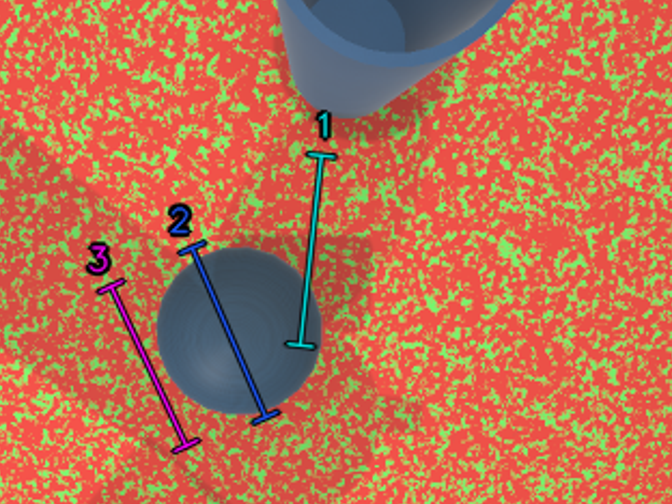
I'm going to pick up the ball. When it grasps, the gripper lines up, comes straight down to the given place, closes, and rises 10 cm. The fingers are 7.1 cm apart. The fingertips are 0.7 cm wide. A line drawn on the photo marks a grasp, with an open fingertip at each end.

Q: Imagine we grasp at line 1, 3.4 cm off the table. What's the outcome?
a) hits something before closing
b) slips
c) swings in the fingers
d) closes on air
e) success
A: a
